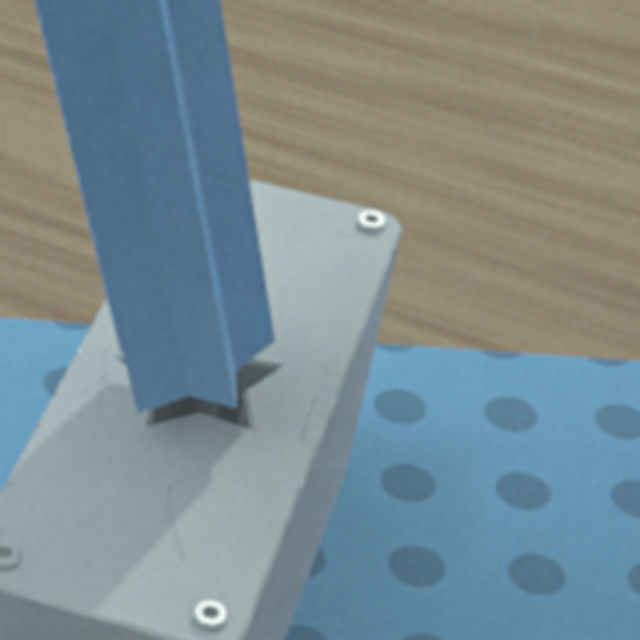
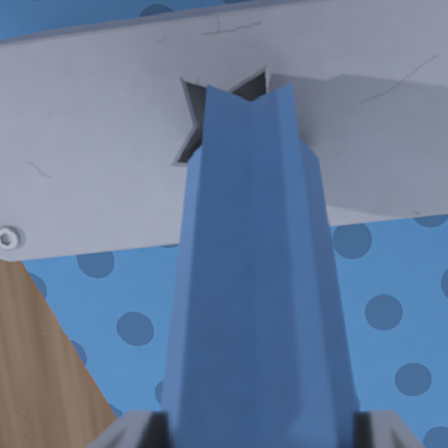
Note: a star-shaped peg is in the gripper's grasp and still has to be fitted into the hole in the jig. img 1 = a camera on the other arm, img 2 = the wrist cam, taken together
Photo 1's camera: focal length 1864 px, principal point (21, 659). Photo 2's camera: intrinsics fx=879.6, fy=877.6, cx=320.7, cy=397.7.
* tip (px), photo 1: (195, 369)
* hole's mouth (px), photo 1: (199, 379)
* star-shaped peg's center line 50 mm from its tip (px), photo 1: (139, 100)
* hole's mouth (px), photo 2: (234, 133)
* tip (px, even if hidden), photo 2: (252, 136)
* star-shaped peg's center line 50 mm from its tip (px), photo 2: (255, 274)
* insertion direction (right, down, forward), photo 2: [0.06, -0.45, 0.89]
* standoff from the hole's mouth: 6 mm
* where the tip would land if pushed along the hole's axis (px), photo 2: (256, 131)
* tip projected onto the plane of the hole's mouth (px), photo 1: (191, 395)
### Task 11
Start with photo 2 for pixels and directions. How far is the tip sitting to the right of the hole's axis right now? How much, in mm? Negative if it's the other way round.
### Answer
4
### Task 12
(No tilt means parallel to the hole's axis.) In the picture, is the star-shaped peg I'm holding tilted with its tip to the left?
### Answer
Yes
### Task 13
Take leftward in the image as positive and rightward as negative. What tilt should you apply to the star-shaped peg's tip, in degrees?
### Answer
-7.4°
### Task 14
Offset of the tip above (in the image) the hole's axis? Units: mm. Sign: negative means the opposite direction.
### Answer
1
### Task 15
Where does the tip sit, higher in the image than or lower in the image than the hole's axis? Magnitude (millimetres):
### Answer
higher, 1 mm
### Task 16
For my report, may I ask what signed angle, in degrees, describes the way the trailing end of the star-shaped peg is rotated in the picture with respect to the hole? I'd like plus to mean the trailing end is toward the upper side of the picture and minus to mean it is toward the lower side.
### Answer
-12.8°
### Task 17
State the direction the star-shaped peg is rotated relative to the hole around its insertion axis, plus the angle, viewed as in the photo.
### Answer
clockwise, 7.5°
